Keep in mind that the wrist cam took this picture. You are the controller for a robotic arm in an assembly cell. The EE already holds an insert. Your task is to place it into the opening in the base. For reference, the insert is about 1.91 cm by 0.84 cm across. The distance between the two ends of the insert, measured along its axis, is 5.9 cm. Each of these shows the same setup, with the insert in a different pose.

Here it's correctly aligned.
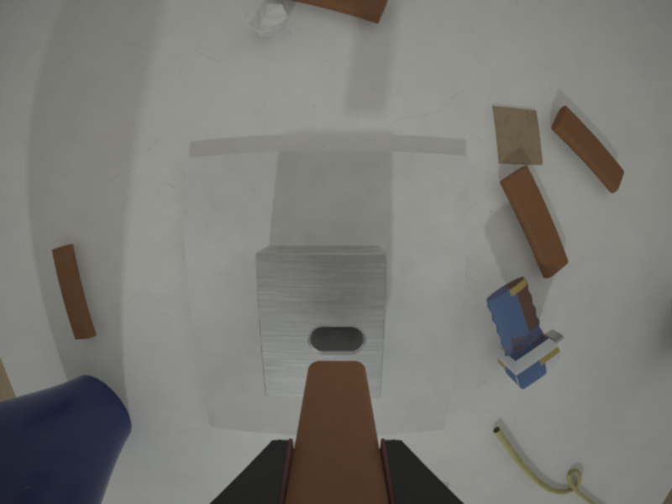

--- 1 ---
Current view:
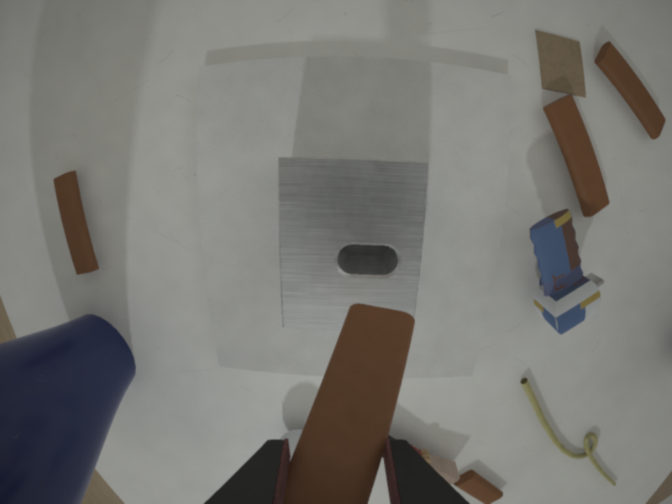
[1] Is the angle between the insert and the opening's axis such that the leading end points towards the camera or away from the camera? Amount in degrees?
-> Towards, 25°
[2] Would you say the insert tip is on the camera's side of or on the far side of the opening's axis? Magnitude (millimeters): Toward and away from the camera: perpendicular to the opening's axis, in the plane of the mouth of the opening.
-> Far side, 7.8 mm
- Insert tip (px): [381, 316]

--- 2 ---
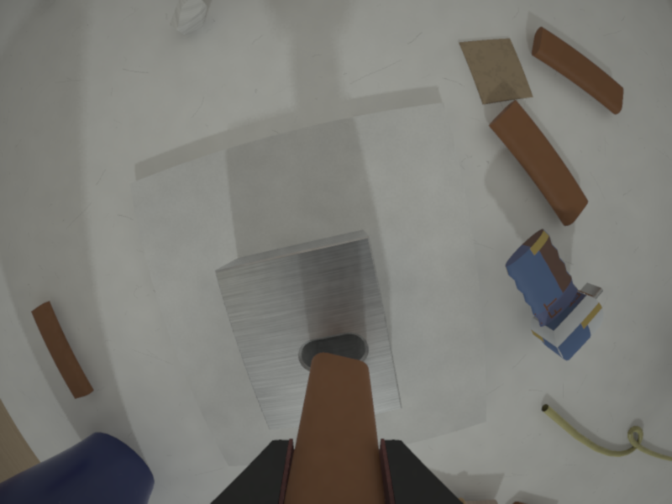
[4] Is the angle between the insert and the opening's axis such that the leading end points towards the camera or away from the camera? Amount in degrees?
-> Towards, 2°
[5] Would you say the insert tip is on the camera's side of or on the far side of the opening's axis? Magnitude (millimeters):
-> Far side, 3.5 mm
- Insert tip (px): [340, 367]

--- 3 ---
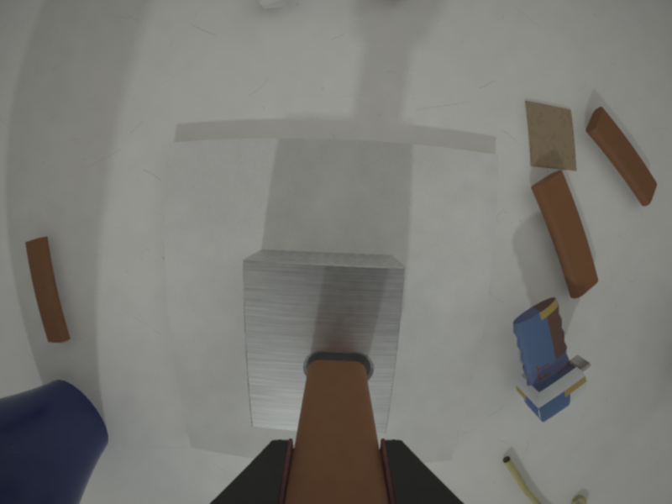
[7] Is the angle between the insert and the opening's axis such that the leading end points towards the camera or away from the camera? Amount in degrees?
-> 0°
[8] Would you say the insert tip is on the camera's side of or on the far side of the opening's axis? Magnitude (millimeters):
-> Camera's side, 0.1 mm
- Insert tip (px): [336, 371]

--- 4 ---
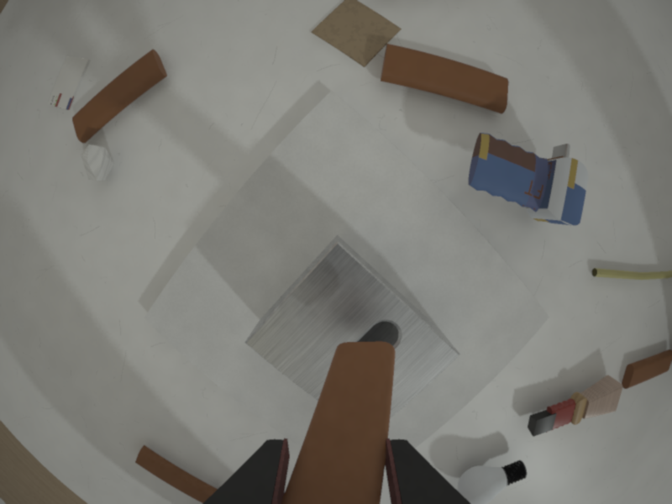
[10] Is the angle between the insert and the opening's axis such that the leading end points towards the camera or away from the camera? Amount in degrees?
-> Towards, 9°
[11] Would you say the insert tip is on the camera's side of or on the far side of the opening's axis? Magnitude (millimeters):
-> Camera's side, 5.2 mm
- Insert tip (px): [365, 352]

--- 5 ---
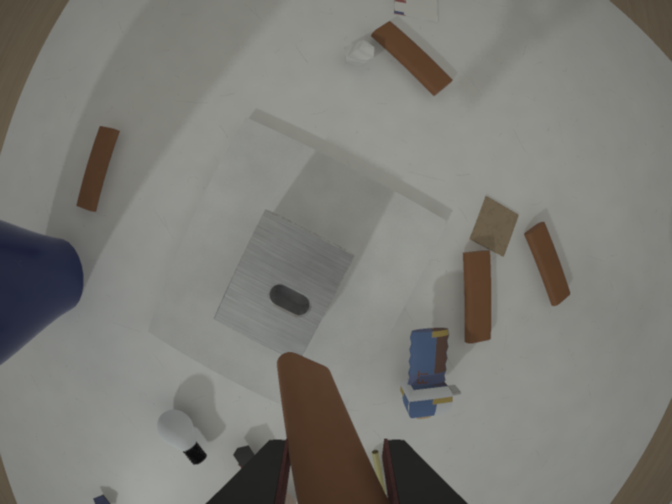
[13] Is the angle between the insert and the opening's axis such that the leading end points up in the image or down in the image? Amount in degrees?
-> Up, 6°
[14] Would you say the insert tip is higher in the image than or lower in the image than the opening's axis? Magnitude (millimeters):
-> Lower, 10.1 mm
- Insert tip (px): [304, 369]

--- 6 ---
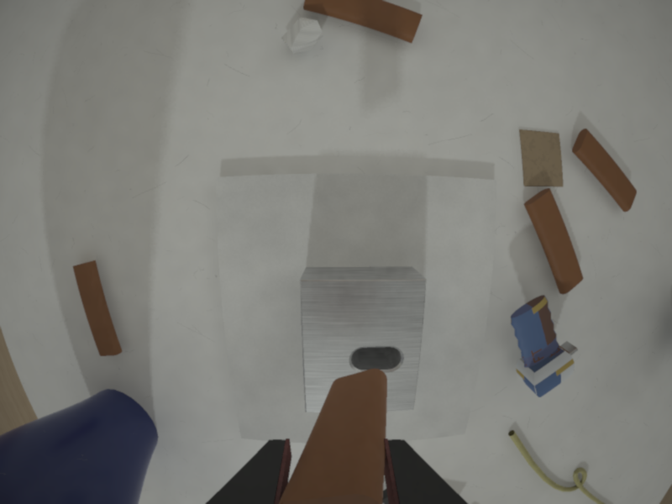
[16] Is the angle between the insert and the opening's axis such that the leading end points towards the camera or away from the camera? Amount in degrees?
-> Away, 9°
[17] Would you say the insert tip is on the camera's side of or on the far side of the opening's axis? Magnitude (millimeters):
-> Camera's side, 8.8 mm
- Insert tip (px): [359, 384]
